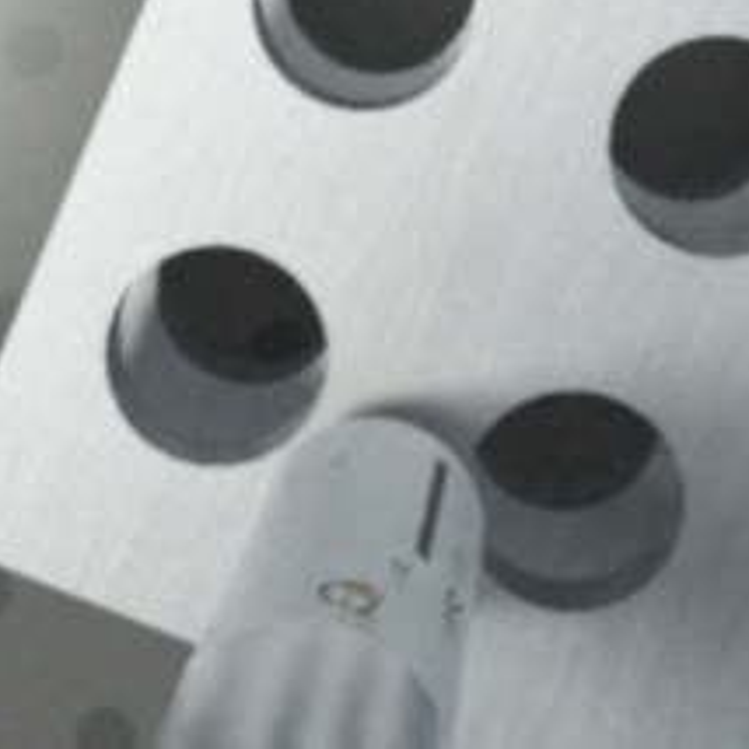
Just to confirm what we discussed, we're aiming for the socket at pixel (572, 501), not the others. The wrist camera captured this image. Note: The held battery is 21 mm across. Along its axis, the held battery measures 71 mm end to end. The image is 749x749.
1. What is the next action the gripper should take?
Swing the held battery's back end 4 deg right and 3 deg to the near side, pivoting on its tip. Shift the held battery 19.0 mm right and 1.2 mm to the near side. Then guide it straight in.
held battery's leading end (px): (374, 523)
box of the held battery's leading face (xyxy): [265, 416, 484, 630]
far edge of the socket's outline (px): (568, 612)
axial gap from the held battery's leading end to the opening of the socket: 3.6 mm
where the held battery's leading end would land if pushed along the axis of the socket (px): (377, 506)
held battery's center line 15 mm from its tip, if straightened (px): (359, 605)
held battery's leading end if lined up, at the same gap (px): (574, 518)
